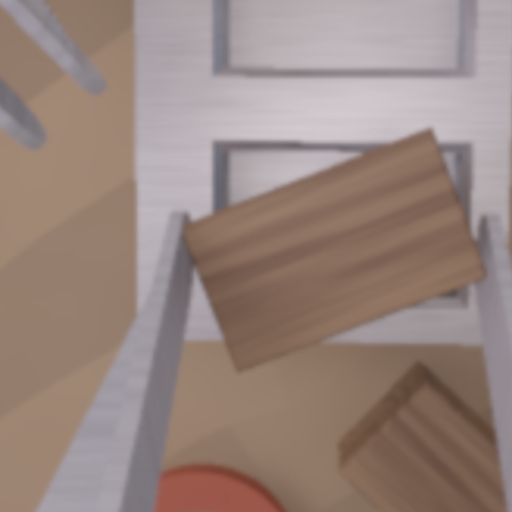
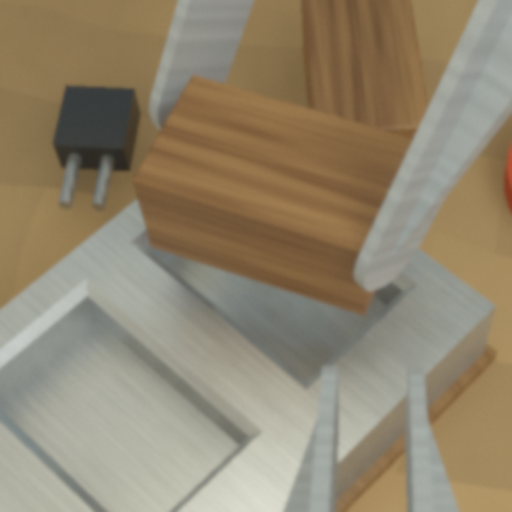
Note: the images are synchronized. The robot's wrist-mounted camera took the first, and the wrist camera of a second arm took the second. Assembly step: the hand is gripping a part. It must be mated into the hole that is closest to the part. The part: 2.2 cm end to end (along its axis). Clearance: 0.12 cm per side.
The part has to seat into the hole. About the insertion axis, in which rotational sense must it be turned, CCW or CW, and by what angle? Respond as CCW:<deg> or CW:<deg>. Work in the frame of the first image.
CW:22

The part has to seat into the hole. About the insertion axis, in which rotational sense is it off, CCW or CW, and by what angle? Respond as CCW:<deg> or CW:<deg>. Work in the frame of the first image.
CCW:22

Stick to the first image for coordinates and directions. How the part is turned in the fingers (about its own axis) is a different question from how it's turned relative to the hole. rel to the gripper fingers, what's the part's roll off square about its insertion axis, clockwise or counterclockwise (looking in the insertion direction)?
counterclockwise

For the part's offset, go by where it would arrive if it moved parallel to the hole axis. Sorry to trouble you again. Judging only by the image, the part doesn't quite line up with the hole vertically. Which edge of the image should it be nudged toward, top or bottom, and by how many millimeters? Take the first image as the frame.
Top, 2.2 mm

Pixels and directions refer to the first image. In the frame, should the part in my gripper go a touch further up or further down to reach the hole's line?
up

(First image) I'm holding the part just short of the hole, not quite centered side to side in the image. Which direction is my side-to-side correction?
Rightward.
